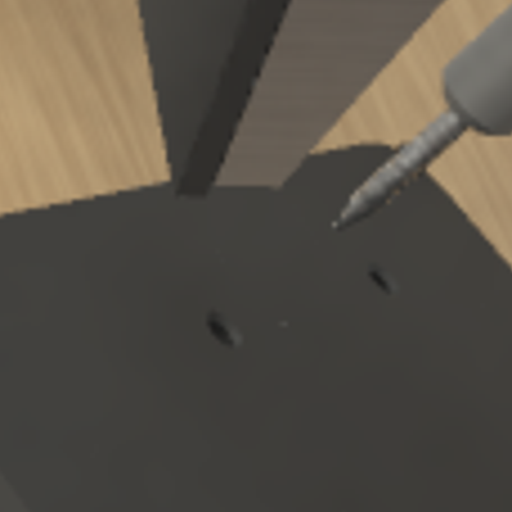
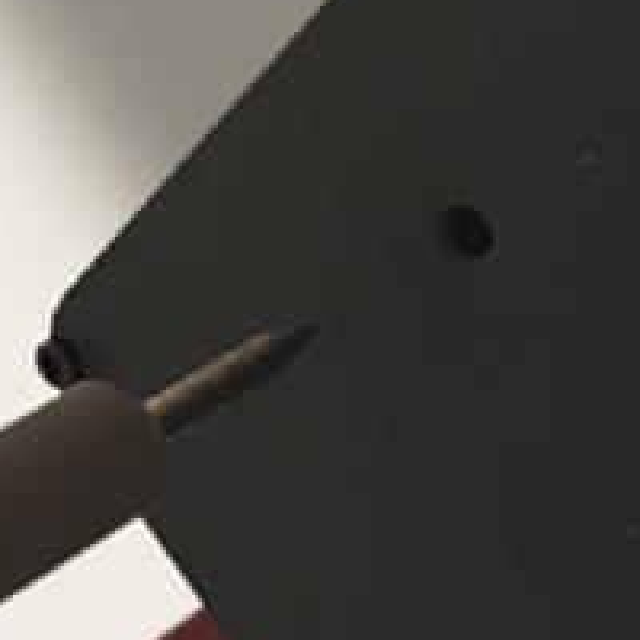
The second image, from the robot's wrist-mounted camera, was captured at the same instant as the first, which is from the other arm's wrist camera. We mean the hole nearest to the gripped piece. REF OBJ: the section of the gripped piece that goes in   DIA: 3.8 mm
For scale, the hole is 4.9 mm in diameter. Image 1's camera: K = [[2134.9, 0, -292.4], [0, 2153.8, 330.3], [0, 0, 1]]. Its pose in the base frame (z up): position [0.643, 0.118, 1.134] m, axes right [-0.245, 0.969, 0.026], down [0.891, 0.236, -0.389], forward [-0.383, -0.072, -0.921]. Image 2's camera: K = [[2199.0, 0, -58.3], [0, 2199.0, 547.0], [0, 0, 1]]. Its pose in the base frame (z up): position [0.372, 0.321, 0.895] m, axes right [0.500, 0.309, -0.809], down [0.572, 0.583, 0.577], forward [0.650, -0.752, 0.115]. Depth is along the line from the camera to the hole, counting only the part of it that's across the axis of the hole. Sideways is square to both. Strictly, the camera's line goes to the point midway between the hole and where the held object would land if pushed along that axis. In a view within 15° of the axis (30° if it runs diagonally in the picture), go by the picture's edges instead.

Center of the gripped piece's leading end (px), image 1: [334, 230]
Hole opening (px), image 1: [224, 330]
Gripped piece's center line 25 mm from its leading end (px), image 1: [474, 103]
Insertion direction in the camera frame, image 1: [-0.54, 0.61, 0.58]
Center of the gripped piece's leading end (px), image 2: [315, 326]
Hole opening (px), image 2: [465, 237]
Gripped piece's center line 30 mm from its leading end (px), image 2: [75, 470]
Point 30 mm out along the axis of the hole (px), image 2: [251, 365]
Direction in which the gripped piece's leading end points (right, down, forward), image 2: [0.73, -0.44, 0.52]
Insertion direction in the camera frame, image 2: [0.73, -0.44, 0.52]
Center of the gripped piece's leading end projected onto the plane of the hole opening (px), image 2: [465, 236]
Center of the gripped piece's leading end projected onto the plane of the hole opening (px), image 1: [224, 329]
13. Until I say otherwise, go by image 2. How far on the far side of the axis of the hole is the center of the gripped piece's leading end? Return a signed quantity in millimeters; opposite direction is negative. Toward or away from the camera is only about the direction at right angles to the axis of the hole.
-0.1
